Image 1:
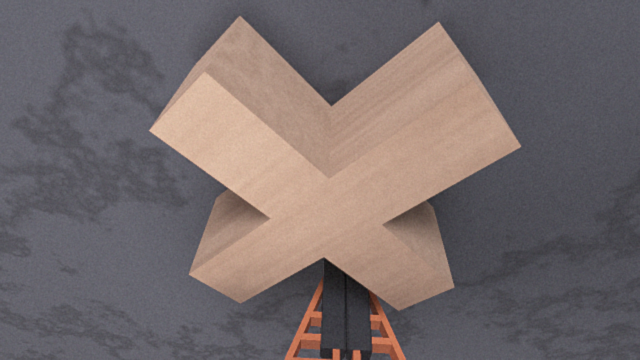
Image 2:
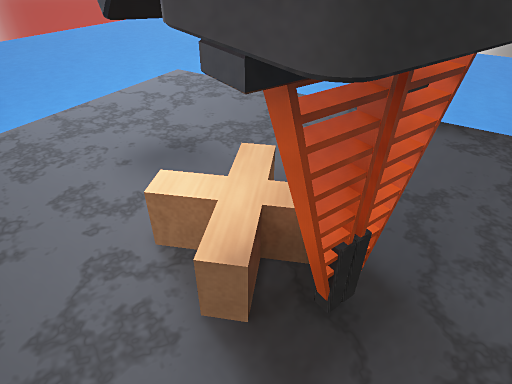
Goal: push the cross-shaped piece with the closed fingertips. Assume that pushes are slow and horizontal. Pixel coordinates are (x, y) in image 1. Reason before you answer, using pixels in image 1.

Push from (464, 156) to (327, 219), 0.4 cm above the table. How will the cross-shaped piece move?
Center of mass: (327, 179)
Looking along the push, its line passes 2.3 cm left of the center of mass.
Pushing on the left turns it clockwise.
Answer: It slides, and turns clockwise by about 45° (seen from above).
